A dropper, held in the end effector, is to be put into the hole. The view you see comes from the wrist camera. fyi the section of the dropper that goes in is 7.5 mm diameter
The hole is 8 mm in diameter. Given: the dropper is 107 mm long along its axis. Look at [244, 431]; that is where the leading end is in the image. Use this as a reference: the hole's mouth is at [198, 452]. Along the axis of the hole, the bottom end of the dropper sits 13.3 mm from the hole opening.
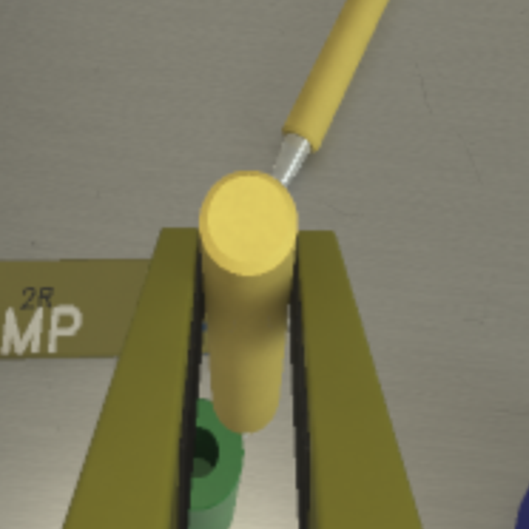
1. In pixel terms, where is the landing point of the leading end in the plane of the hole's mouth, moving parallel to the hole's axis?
[242, 448]
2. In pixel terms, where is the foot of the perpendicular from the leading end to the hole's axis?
[199, 436]
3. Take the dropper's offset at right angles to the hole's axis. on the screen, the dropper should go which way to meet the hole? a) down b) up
a
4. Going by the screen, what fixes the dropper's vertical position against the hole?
Bring it lower
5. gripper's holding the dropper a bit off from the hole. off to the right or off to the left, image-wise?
to the right
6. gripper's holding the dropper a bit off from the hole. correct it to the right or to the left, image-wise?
to the left
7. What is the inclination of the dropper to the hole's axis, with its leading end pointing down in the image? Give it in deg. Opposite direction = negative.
-1
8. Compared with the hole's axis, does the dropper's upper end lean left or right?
Left
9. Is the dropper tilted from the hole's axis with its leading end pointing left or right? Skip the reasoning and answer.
Right
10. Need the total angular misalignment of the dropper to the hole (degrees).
2°
